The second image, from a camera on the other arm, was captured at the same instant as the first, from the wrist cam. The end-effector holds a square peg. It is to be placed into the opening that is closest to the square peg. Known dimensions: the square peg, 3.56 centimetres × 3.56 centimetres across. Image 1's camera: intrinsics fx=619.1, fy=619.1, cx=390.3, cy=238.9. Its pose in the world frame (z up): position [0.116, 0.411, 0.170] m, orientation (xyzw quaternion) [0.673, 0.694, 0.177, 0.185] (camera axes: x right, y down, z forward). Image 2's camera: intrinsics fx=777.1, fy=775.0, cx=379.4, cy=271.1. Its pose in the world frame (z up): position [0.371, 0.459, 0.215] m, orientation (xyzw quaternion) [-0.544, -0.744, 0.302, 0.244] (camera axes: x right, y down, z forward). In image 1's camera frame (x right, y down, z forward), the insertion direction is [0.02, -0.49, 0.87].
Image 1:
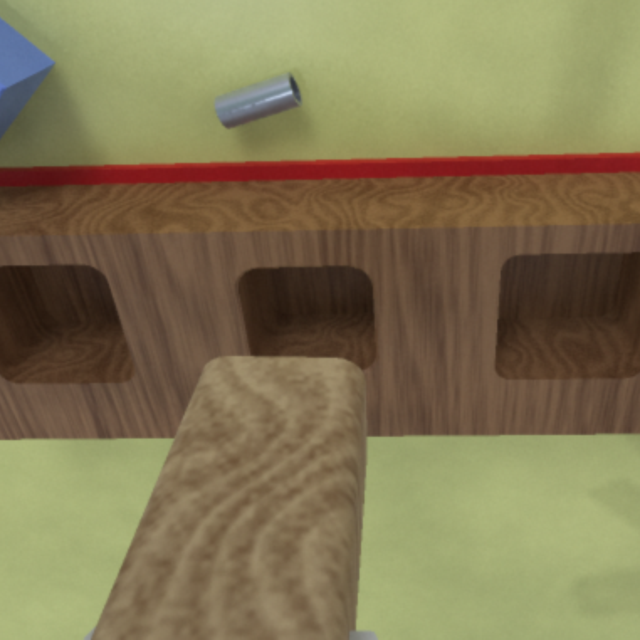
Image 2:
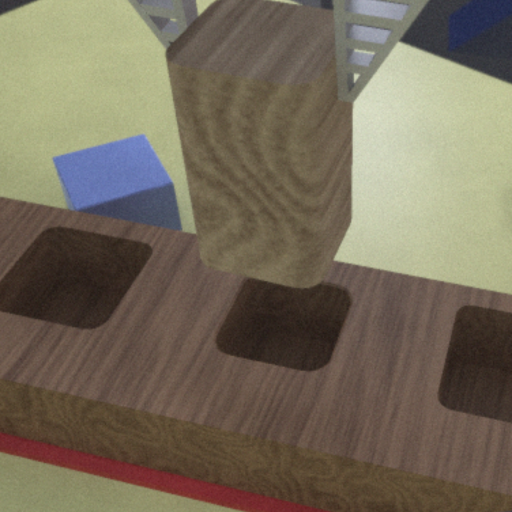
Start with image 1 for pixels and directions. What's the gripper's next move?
Twist the square peg 2.1° counterclockwise, as seen from its rear end. Then push it straight in.
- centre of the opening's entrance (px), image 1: (308, 324)
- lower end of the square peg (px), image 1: (287, 418)
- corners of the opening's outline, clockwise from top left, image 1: (233, 269), (371, 267), (377, 373), (253, 374)
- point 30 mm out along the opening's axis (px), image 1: (291, 403)
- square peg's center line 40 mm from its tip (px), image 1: (249, 593)
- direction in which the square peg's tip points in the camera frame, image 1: [0.02, -0.49, 0.87]
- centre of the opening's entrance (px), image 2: (285, 318)
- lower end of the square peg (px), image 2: (278, 235)
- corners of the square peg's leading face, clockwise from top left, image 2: (243, 186), (357, 209), (317, 292), (192, 264)
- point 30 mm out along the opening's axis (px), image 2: (279, 247)
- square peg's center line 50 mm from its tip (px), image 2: (266, 78)
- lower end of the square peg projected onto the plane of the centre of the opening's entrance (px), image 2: (284, 318)
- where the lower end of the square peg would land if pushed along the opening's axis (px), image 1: (308, 324)
